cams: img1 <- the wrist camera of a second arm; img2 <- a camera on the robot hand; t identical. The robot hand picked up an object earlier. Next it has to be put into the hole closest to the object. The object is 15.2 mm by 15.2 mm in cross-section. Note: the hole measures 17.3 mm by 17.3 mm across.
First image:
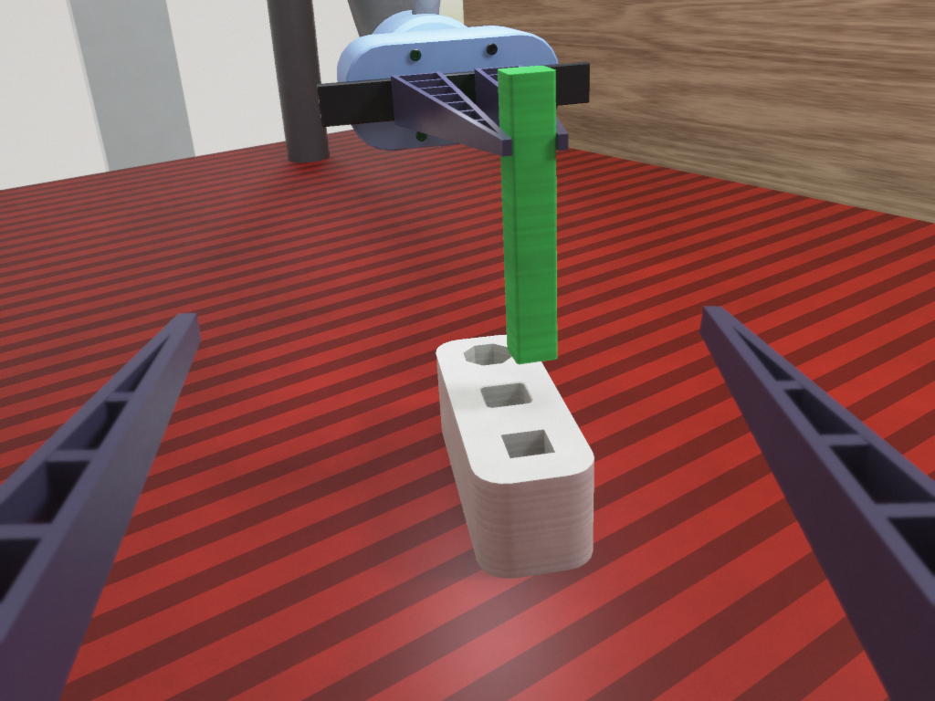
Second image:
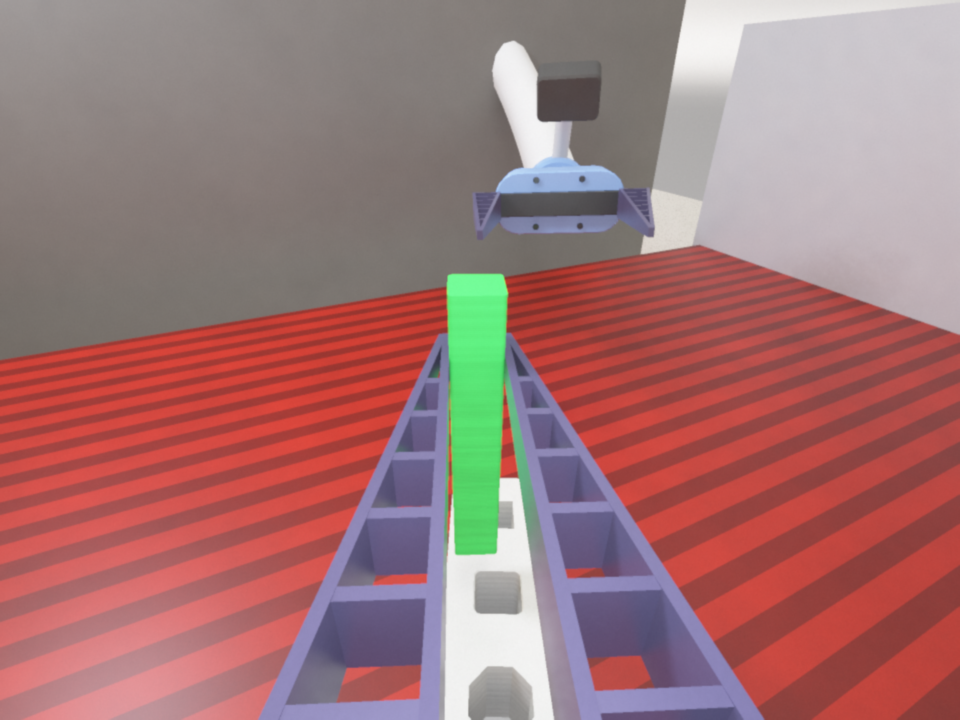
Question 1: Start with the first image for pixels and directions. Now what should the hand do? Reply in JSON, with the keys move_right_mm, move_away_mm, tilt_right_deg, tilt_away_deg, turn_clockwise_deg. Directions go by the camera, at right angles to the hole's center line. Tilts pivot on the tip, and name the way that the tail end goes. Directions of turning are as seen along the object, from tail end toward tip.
{"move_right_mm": -10.1, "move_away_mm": 5.9, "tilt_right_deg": 0, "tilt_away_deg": 0, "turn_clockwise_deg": 3}

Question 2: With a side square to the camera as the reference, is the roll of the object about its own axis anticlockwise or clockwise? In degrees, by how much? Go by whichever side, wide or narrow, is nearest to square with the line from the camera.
anticlockwise, 15.9°

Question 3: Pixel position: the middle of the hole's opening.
(505, 394)

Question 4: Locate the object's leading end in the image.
(531, 353)

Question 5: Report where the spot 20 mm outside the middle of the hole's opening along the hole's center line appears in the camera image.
(504, 346)

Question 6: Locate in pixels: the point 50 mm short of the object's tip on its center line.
(529, 219)

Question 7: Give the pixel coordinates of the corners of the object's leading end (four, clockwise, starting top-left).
(506, 347), (545, 342), (558, 359), (517, 364)

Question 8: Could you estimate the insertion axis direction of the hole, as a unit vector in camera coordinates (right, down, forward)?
[0.05, 0.90, 0.43]

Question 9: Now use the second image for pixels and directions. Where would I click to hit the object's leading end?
(475, 537)

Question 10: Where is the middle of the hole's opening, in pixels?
(497, 591)

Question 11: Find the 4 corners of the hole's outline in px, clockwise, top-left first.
(475, 570), (519, 570), (522, 613), (474, 613)

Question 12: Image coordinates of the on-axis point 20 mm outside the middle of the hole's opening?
(499, 555)

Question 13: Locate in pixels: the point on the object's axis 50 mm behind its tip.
(475, 429)

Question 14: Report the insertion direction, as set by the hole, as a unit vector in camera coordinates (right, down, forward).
[-0.01, 0.87, 0.50]

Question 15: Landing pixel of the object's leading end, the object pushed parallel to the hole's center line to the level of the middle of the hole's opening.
(475, 572)

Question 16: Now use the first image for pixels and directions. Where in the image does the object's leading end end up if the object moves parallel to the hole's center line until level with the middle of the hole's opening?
(532, 401)
